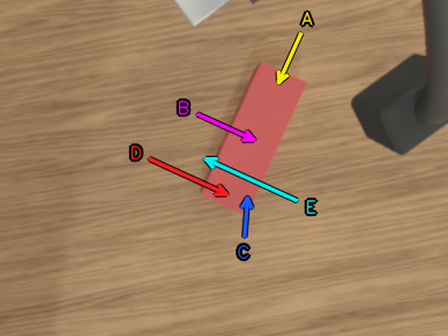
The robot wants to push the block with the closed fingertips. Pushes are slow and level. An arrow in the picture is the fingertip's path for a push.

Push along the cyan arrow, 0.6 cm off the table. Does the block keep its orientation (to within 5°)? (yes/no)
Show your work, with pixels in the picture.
The push goes from (296, 200) to (206, 159).
In the picture, it goes mostly left.
The center of mass is at (251, 138).
The push's line passes below the center of mass.
Pushing left, below the center of mass, turns it clockwise.
Answer: no
